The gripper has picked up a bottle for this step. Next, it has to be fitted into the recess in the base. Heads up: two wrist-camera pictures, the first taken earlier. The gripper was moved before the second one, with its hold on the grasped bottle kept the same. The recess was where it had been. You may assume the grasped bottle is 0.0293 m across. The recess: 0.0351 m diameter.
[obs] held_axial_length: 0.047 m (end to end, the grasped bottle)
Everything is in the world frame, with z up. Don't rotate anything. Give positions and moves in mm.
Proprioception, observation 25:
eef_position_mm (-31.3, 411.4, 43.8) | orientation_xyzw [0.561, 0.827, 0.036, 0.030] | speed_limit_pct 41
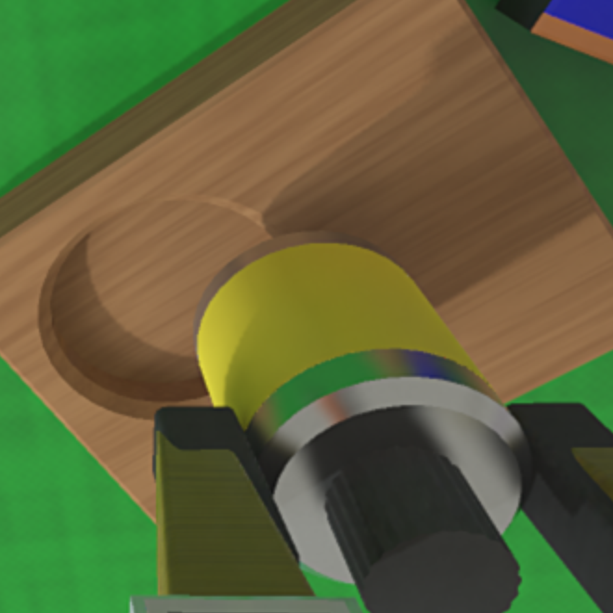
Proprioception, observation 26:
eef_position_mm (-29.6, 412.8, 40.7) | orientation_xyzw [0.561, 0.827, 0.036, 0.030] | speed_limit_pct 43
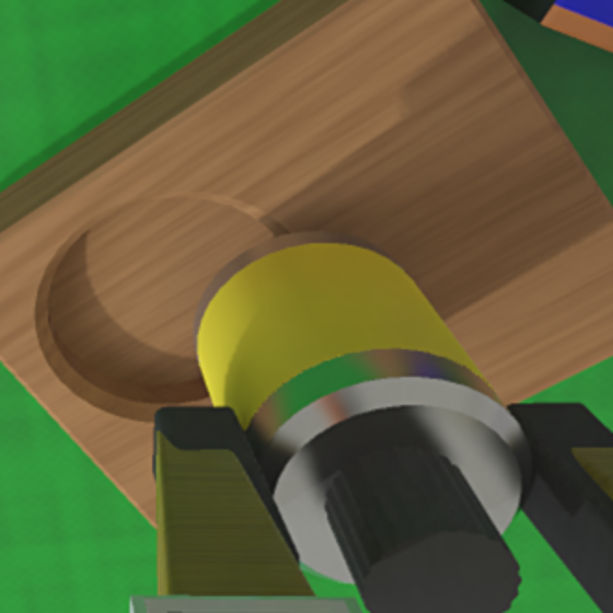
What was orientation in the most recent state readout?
[0.561, 0.827, 0.036, 0.030]
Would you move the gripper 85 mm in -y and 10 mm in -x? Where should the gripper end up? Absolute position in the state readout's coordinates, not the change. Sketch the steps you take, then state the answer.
Now at (-29.6, 412.8, 40.7)
Move by (-10.0, -85.0, 0.0)
x: -29.6 - 10.0 = -39.6
y: 412.8 - 85.0 = 327.8
z: 40.7 + 0.0 = 40.7
Answer: (-39.6, 327.8, 40.7)
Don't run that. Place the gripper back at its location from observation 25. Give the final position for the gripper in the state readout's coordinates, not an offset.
(-31.3, 411.4, 43.8)
